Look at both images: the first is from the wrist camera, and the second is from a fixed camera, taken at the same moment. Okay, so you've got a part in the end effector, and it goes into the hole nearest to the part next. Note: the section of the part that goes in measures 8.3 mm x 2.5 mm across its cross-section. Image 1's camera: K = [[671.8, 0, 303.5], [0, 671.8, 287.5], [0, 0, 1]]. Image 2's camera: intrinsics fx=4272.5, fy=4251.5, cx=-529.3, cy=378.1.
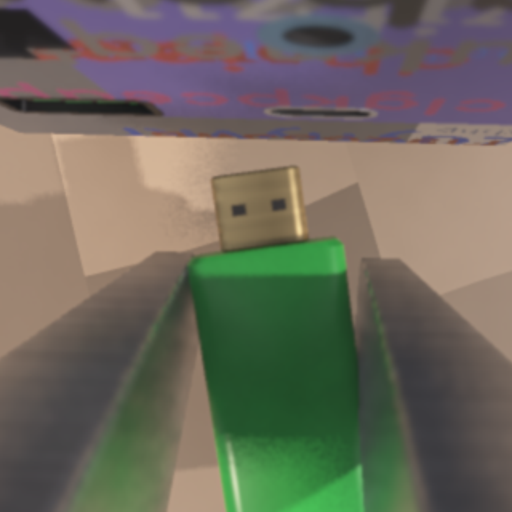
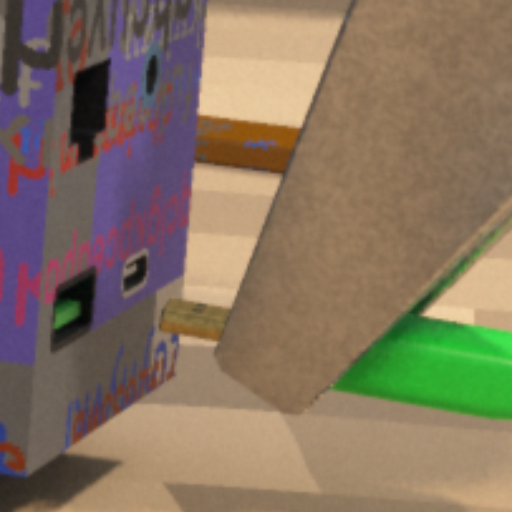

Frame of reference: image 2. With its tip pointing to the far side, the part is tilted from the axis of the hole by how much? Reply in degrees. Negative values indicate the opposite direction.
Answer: -10
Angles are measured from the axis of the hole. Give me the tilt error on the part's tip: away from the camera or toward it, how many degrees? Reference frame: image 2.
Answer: Toward the camera, 10°
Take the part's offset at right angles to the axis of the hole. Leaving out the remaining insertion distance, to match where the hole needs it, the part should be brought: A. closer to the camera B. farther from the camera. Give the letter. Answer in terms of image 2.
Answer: B
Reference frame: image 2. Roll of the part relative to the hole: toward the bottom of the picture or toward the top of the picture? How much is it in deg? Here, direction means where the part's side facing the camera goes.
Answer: 2 degrees up
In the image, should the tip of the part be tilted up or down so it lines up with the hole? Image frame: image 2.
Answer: down
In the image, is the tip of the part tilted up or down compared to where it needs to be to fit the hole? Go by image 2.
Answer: up
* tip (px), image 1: x=254, y=171
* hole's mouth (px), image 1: x=320, y=112
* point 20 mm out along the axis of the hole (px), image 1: x=313, y=340
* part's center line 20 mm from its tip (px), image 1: x=284, y=381
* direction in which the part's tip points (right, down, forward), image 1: [-0.13, -0.98, -0.13]
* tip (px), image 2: x=164, y=314
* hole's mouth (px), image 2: x=135, y=273
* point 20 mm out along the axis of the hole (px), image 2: x=330, y=297
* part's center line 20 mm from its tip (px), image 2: x=365, y=350
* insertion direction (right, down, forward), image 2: [-0.91, -0.13, 0.40]
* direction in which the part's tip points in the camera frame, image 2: [-0.96, -0.18, 0.23]
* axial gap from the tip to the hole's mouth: 5 mm
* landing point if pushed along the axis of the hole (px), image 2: x=116, y=307
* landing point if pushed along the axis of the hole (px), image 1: x=256, y=117
